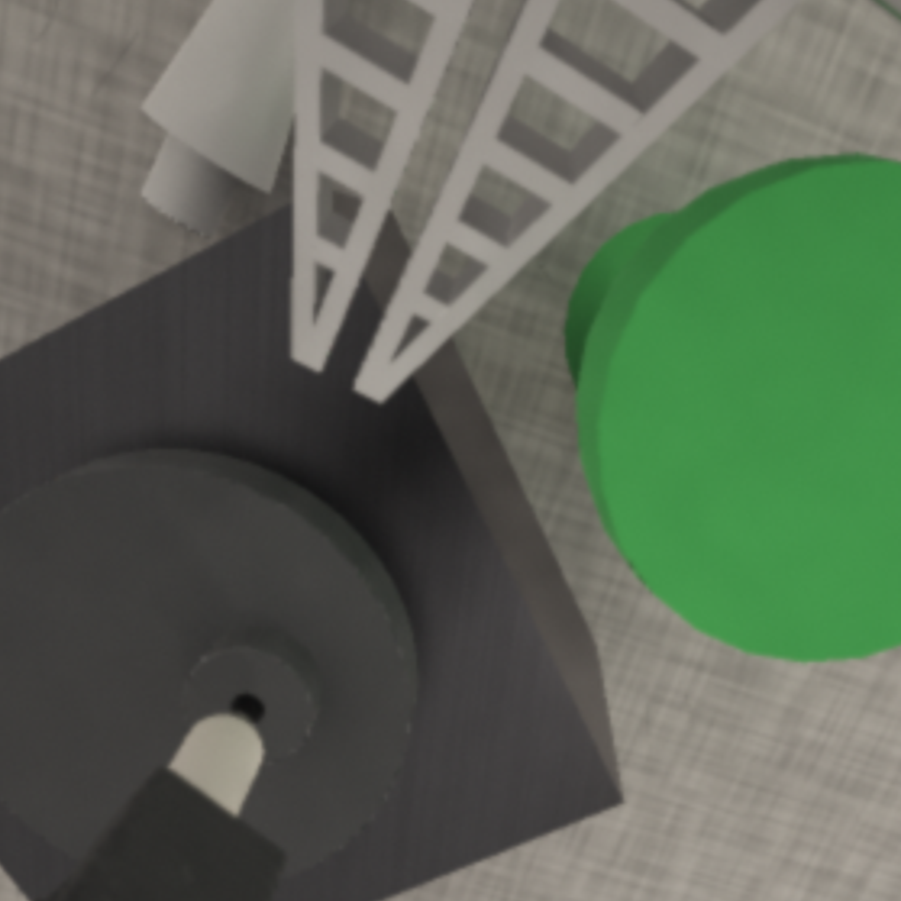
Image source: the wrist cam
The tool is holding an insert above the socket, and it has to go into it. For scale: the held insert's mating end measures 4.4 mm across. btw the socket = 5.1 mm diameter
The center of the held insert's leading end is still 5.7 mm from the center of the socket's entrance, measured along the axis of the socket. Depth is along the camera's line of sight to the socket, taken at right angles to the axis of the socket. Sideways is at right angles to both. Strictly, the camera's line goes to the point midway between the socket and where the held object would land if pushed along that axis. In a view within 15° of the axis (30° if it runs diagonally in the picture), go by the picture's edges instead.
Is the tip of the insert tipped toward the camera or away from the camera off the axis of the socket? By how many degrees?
6° away

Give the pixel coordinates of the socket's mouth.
(247, 709)

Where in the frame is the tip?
(237, 725)

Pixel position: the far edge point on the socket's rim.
(239, 722)

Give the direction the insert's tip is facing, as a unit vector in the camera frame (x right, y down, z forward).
[-0.10, -0.34, 0.94]

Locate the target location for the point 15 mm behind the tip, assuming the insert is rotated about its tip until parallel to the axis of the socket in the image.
(206, 776)

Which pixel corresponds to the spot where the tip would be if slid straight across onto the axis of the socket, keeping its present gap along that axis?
(237, 725)

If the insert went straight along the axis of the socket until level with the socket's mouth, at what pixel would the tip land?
(247, 709)

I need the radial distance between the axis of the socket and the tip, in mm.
0
